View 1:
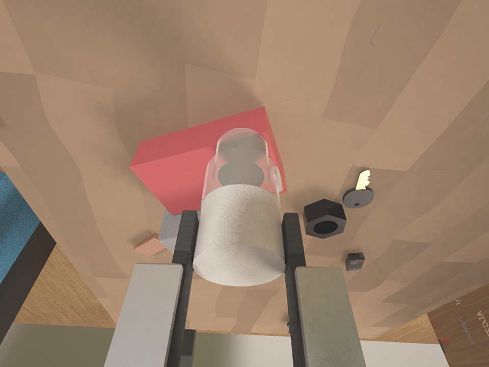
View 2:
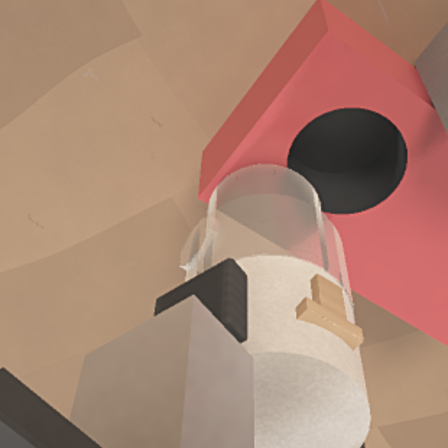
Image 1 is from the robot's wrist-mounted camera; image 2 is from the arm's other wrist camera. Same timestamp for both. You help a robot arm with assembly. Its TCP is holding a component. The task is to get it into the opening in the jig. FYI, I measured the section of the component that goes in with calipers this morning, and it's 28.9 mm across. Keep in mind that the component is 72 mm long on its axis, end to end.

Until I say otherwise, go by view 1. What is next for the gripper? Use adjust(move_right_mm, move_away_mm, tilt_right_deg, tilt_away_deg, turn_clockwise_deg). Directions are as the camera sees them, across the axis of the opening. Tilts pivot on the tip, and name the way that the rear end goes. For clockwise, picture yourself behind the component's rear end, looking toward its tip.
adjust(-0.3, 24.4, 0, 0, 0)
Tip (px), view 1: (242,147)
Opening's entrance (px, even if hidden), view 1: (241,177)
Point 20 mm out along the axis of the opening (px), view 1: (240,201)
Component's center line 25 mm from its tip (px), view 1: (241,179)
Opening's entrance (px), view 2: (346,163)
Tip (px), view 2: (264,211)
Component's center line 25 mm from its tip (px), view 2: (266,269)
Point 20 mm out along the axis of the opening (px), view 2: (356,206)
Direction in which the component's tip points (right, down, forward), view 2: [0.00, -0.60, 0.80]
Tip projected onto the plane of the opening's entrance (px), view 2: (264,210)
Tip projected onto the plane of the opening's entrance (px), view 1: (242,147)
